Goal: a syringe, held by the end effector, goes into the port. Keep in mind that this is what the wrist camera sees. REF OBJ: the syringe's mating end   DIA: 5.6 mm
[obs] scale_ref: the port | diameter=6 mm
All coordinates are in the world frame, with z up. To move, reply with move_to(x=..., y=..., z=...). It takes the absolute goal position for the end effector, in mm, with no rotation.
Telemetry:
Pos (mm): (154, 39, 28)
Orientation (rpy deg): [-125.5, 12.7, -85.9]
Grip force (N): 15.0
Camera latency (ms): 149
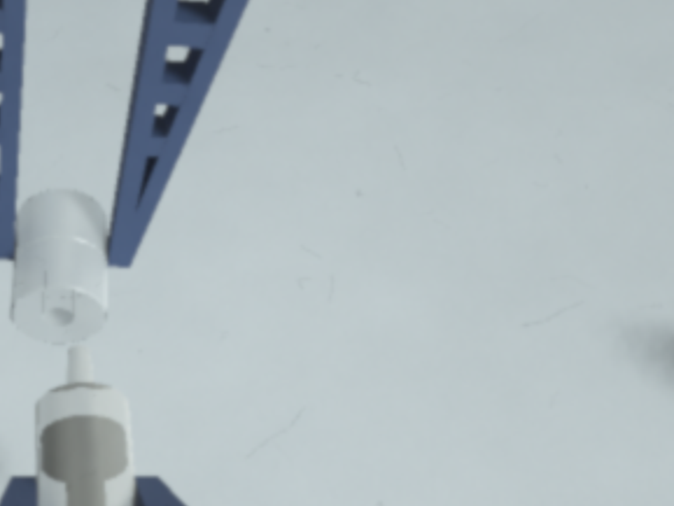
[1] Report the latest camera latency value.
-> 149 ms

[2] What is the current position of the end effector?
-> (154, 39, 28)
